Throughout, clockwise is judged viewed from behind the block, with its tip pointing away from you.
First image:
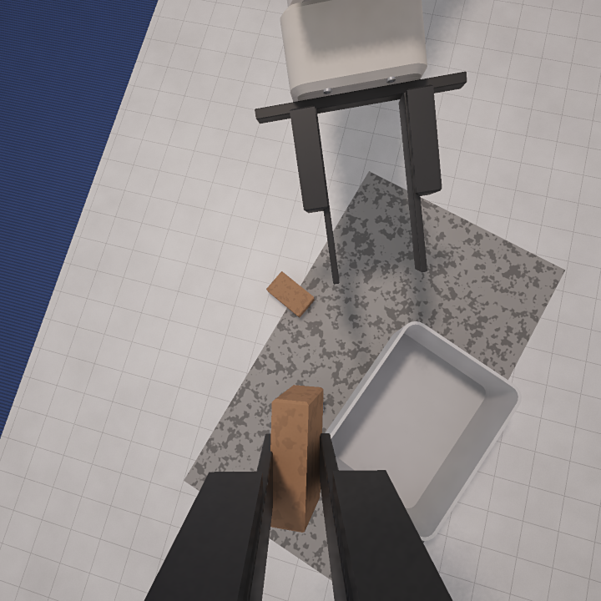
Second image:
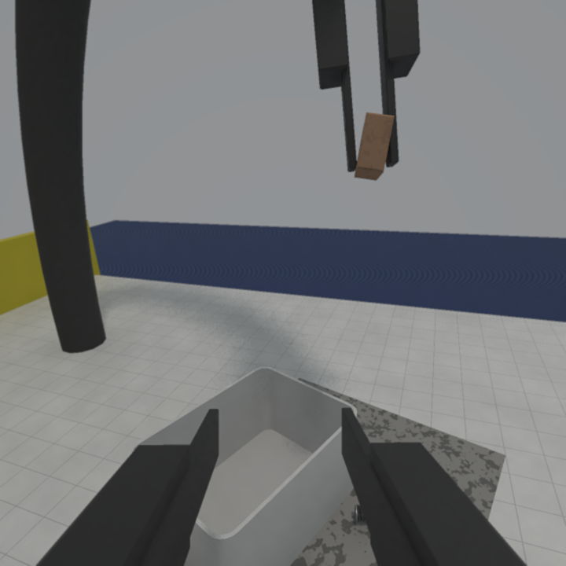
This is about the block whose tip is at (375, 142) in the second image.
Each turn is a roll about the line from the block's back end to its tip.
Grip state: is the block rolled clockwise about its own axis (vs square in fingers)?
No
